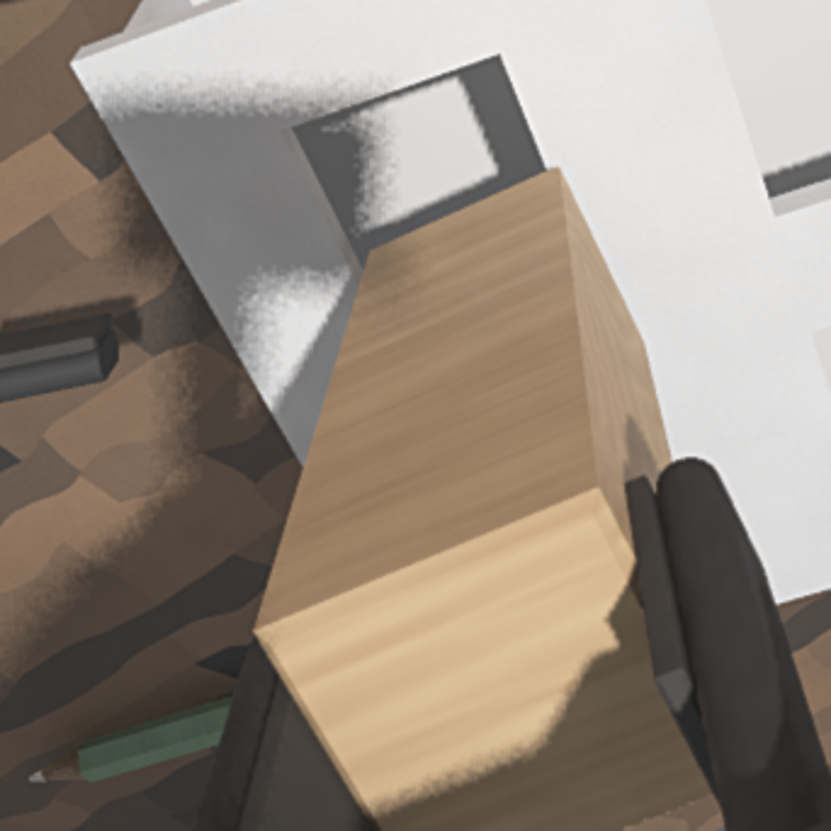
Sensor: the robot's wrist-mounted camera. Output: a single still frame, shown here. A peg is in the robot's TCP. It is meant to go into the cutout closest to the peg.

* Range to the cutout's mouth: 19.5 cm

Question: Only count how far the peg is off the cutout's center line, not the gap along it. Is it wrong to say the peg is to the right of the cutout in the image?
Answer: No

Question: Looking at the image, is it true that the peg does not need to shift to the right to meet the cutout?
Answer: Yes
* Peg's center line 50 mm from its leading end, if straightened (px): [525, 533]

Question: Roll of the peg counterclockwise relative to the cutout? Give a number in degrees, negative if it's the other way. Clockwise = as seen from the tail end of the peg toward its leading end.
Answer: +5

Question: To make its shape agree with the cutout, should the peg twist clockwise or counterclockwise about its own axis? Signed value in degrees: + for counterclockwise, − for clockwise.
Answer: -5
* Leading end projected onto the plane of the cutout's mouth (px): [506, 268]
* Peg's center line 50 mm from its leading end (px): [507, 461]
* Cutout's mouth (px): [432, 188]

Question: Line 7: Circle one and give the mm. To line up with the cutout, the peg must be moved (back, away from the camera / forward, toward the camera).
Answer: Forward, toward the camera, 15 mm

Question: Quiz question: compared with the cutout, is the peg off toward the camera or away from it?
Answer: Away from it

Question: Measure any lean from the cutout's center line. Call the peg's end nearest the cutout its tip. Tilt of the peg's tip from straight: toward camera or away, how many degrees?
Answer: Away, 12°
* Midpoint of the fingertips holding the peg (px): [504, 616]
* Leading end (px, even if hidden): [508, 293]
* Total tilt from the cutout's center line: 12°
